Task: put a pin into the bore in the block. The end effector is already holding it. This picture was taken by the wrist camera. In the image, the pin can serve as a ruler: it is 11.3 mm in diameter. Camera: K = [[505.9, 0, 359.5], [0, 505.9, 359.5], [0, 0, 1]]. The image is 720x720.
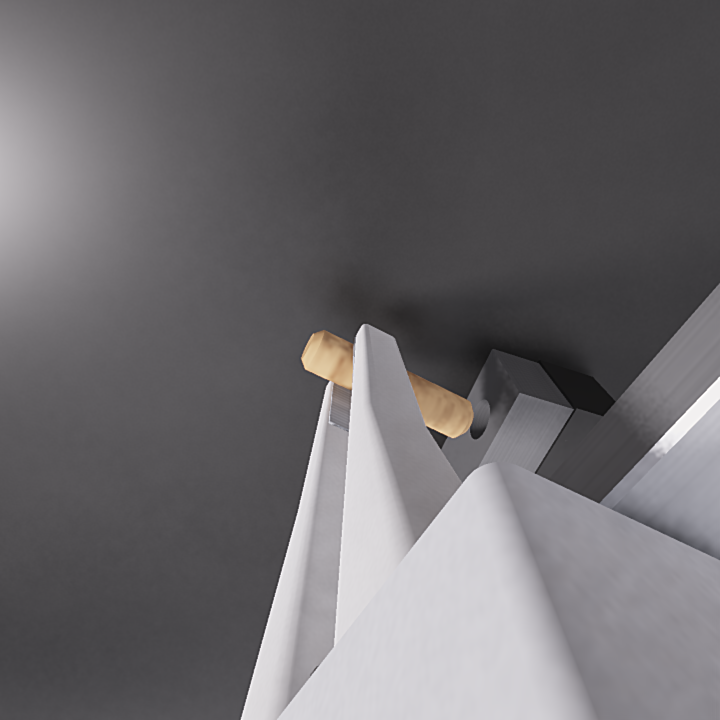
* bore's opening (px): (479, 419)
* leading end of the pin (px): (465, 421)
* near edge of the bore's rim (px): (488, 421)
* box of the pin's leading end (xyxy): [458, 409, 473, 433]
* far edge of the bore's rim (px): (471, 417)
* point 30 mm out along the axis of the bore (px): (387, 392)
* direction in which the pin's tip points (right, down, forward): [0.88, 0.43, 0.21]
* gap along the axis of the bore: 9 mm
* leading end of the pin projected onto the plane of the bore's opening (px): (495, 430)
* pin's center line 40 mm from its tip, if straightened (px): (327, 382)
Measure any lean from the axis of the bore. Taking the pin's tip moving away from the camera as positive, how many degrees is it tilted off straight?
3°
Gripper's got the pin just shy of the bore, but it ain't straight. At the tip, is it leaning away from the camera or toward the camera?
Away
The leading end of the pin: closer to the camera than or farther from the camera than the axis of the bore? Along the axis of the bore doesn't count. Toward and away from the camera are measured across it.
closer
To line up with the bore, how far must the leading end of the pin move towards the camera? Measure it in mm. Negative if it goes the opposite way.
-12
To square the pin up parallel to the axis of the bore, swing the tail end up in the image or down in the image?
down
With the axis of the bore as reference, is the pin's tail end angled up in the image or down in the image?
up
